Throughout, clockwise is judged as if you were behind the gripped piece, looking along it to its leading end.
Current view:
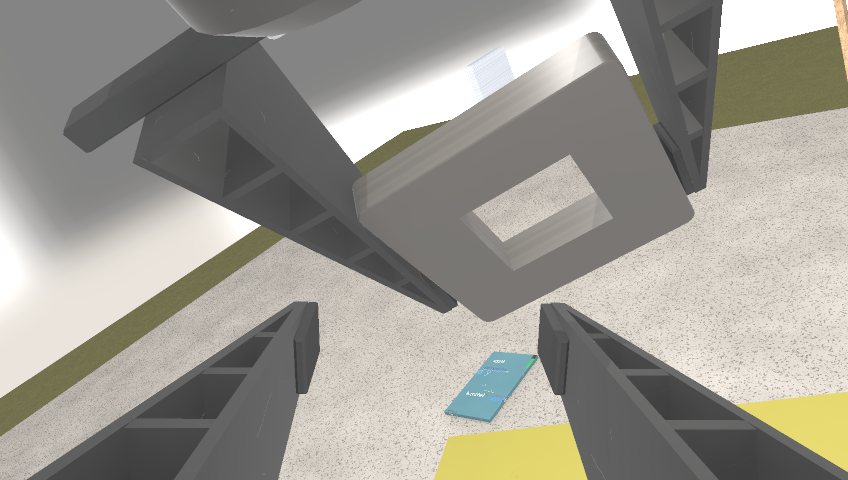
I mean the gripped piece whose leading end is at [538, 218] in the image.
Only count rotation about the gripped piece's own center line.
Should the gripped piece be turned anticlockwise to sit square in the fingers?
Yes

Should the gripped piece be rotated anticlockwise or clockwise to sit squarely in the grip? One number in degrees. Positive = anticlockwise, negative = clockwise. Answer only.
+4
